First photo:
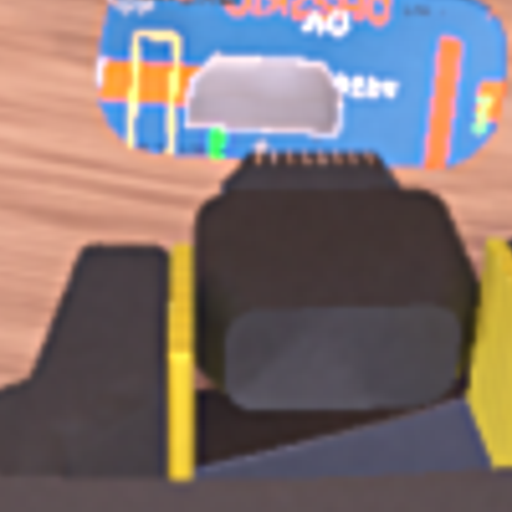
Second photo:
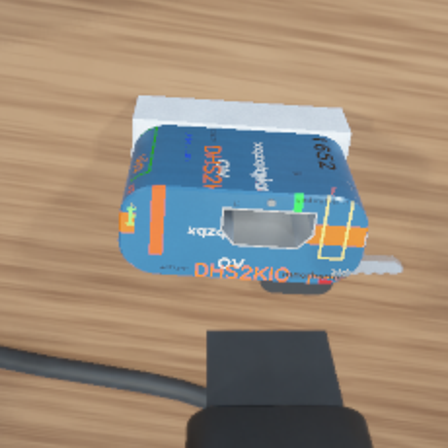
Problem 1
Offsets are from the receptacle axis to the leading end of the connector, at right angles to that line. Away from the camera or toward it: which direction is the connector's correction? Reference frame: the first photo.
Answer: Toward the camera.
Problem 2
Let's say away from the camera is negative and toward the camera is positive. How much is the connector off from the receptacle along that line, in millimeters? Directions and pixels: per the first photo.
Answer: -3 mm
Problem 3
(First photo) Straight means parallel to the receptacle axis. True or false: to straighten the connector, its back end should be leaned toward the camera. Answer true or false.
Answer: true
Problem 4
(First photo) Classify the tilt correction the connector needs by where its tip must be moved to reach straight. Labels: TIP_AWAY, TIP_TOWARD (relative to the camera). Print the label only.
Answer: TIP_AWAY
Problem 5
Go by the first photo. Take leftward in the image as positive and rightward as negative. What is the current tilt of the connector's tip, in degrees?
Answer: -1.7°
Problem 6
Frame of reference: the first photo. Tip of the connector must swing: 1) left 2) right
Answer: 1
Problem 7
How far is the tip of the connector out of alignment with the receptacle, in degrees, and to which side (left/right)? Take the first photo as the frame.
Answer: 1.7 degrees, right
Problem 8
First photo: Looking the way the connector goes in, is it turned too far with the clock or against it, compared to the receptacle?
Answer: Against it
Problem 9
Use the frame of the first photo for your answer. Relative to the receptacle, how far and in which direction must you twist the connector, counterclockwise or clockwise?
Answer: Twist it 3.9° clockwise.
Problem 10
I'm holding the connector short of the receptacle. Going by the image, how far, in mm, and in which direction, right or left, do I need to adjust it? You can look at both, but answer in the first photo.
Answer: 3 mm, left
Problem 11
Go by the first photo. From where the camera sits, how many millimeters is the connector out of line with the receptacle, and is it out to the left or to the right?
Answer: 3 mm, to the right
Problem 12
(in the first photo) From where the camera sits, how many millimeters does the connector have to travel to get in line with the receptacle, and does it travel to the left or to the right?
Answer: 3 mm, to the left
